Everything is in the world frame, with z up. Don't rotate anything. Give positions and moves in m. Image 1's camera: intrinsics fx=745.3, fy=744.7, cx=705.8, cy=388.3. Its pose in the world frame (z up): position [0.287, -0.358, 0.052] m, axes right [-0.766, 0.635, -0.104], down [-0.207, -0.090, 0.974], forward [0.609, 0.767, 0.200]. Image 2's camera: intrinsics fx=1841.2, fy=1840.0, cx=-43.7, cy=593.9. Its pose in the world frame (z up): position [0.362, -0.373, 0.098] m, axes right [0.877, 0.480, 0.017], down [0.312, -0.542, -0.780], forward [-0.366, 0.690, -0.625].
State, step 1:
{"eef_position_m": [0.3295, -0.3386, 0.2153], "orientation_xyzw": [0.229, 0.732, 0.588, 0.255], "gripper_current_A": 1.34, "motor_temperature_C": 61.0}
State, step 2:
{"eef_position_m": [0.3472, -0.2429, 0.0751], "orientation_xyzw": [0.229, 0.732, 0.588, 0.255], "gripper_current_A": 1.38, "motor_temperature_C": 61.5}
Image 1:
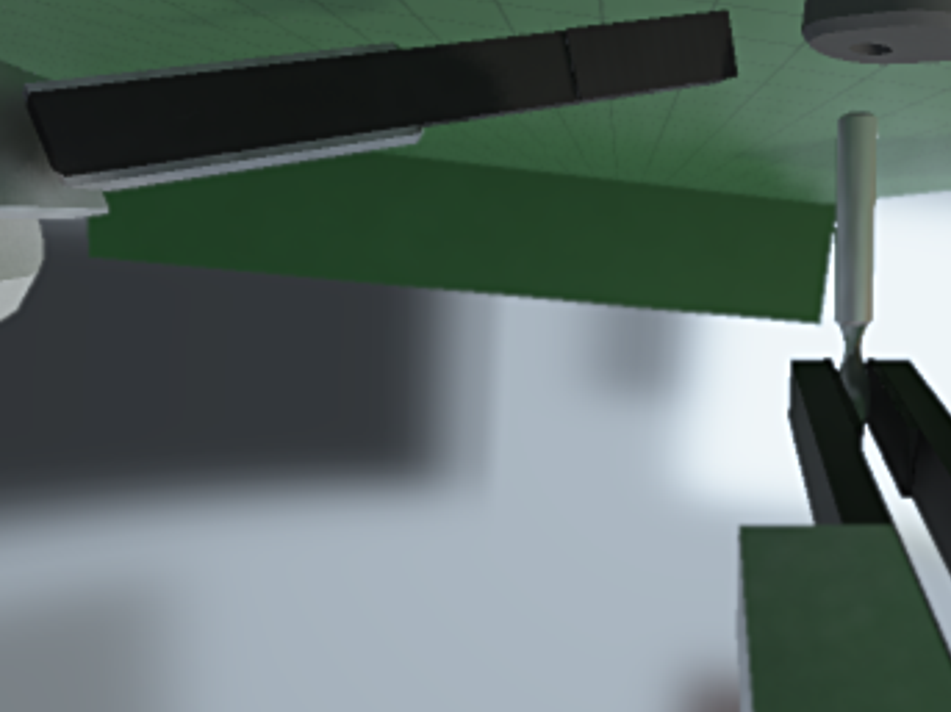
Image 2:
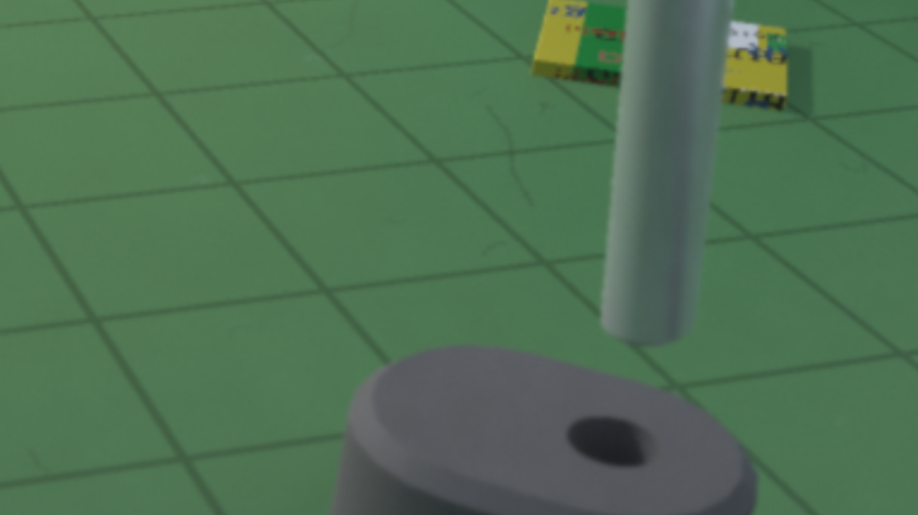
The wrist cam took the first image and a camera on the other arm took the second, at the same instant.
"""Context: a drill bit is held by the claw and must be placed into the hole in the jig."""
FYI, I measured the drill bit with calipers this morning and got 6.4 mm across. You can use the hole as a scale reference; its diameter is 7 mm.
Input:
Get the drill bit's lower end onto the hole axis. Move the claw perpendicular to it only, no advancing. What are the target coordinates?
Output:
[0.3470, -0.2419, 0.0751]
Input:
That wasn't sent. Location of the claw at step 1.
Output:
[0.3295, -0.3386, 0.2153]
